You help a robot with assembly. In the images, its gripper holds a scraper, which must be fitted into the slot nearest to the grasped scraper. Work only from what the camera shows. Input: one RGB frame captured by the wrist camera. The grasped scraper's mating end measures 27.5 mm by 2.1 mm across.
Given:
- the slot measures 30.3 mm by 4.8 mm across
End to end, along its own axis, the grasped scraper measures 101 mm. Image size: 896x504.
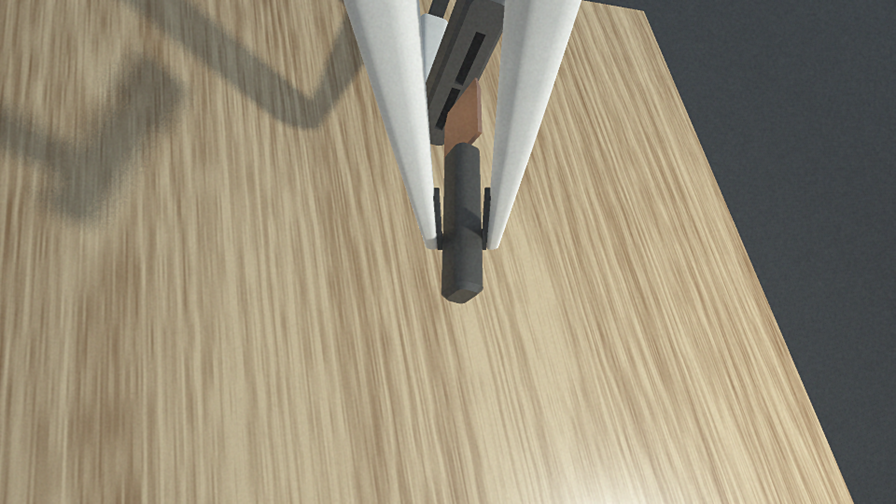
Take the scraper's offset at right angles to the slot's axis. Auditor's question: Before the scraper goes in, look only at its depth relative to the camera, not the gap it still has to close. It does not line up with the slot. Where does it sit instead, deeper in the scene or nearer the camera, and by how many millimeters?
Deeper in the scene, 2 mm

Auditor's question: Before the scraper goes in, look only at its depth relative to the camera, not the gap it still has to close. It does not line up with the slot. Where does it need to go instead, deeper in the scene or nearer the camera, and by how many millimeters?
Nearer the camera, 2 mm

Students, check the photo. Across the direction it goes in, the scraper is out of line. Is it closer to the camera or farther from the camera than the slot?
Farther

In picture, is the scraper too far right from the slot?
No

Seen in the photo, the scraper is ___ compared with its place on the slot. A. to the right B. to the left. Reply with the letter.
B

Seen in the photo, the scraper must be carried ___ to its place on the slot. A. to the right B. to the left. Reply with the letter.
A

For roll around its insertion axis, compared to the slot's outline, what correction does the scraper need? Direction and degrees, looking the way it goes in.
Counterclockwise 11°

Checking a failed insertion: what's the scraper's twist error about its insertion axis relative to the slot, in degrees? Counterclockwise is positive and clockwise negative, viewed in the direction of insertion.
-11°

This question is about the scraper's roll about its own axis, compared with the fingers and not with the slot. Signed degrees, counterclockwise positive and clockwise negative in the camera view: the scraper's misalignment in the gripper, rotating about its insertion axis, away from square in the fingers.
-32°

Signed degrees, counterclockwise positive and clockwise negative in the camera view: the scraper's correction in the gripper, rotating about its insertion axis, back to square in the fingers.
32°

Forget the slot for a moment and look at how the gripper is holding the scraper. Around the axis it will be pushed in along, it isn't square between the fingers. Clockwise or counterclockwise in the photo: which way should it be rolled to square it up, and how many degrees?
counterclockwise, 32 degrees
